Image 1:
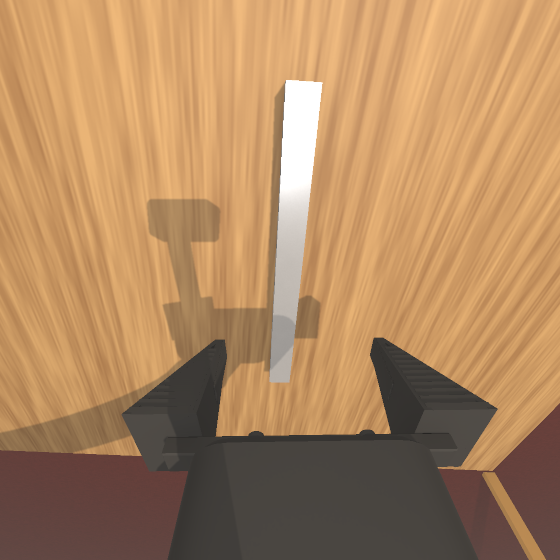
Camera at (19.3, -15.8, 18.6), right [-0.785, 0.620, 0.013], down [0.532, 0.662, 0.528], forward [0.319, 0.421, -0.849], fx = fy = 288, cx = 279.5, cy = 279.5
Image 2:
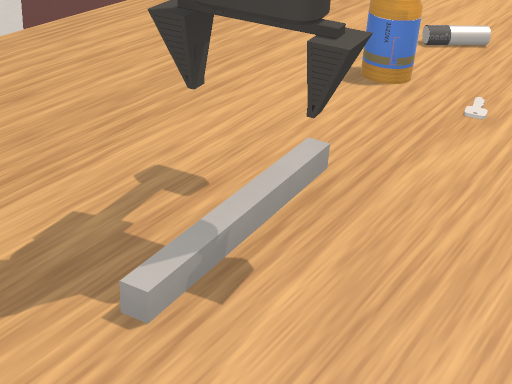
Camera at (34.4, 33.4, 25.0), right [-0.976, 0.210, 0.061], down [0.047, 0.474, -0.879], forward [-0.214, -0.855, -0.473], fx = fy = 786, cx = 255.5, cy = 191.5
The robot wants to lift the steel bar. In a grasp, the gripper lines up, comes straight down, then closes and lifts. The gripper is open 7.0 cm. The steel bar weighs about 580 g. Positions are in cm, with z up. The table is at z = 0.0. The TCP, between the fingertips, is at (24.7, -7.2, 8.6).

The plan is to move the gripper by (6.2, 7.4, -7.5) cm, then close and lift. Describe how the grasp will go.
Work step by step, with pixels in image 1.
Open fingertips: (246, 365) and (325, 364)
Their height above the table: 1.1 cm
Way in: clear.
The fingers overlap it by 0.9 cm from their tips.
Width at the pads: 1.7 cm
Once gripped, the pads press on it head-on.
Weight: about 580 g
Center of mass: (287, 269), 9.7 cm horizontally from the middle of where it's gripped
That's more twist than the pads can resist.
Answer: It swings in the fingers, since they grip too far from its center of mass.

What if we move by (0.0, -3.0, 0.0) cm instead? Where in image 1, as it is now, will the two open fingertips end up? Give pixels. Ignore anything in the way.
(177, 309) and (337, 307)

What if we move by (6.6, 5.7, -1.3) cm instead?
(217, 425) and (320, 424)

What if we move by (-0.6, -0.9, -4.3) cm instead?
(233, 281) and (352, 280)

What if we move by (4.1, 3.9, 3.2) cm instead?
(211, 478) and (353, 476)

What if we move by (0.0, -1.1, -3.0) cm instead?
(219, 296) and (346, 295)

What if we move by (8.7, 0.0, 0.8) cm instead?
(109, 430) and (236, 429)

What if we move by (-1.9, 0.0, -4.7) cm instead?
(261, 275) and (377, 274)
